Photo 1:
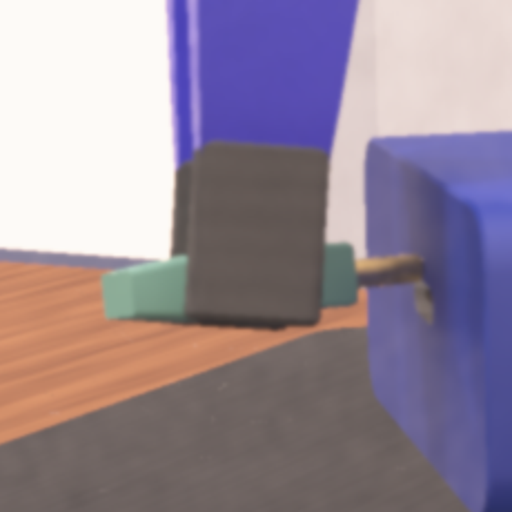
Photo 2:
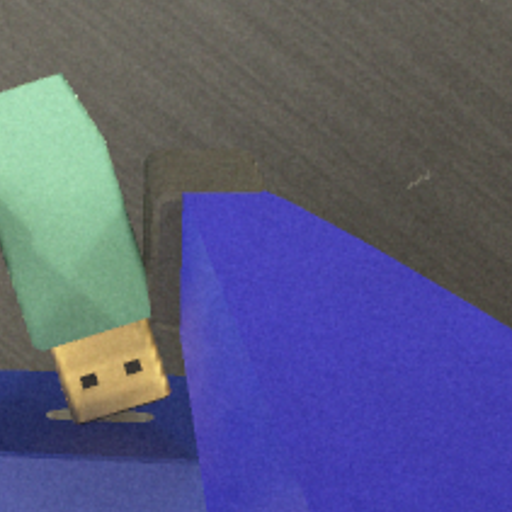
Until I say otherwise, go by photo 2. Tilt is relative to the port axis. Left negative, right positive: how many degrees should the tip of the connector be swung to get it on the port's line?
-17°
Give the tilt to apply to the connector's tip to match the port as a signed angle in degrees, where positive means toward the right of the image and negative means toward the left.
-17°
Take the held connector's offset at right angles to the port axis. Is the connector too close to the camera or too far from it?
Too close
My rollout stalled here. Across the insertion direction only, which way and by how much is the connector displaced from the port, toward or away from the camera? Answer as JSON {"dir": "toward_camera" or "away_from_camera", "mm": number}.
{"dir": "toward_camera", "mm": 2.8}
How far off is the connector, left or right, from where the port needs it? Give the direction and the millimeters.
1.9 mm right
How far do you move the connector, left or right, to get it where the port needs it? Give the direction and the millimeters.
1.9 mm left
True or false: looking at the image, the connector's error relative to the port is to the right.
True
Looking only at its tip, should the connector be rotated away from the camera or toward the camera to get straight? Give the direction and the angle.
Away from the camera, 2°
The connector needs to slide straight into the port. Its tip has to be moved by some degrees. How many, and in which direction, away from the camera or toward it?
2 degrees, away from the camera.
